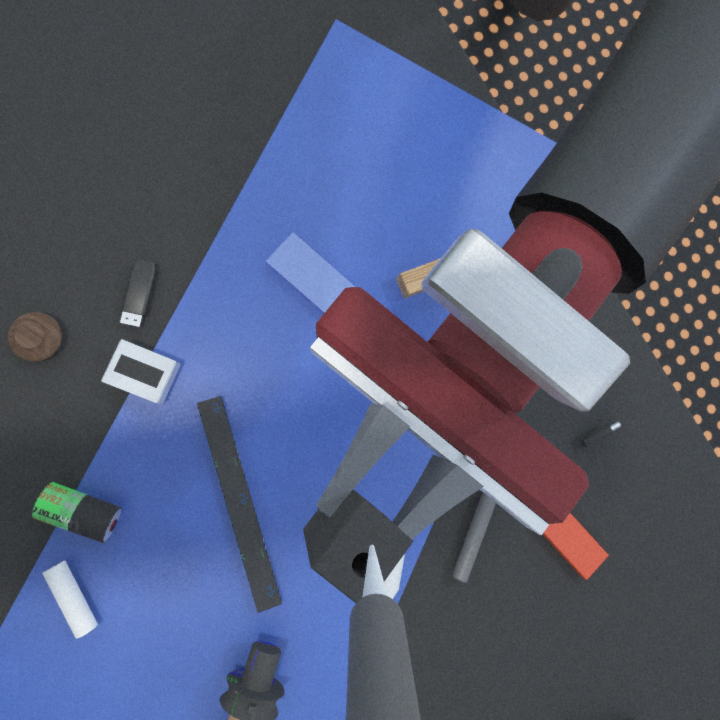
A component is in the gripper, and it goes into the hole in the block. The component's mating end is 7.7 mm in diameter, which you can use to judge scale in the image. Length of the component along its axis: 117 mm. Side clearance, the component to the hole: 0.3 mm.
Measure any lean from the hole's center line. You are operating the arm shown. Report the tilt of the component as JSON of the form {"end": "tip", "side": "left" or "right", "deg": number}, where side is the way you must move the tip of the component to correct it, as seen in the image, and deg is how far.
{"end": "tip", "side": "left", "deg": 8}
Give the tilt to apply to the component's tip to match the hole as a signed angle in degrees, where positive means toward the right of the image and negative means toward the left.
-8°
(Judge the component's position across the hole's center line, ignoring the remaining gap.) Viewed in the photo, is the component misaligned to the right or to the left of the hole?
Right
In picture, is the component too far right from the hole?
Yes
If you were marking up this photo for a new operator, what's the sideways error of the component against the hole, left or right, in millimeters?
Right, 0.7 mm
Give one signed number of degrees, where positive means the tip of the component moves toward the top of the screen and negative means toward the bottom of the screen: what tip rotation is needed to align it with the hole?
-6
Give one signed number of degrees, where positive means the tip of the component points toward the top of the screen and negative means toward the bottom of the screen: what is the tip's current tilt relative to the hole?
6
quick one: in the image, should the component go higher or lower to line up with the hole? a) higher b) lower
b
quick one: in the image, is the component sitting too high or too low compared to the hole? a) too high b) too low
a
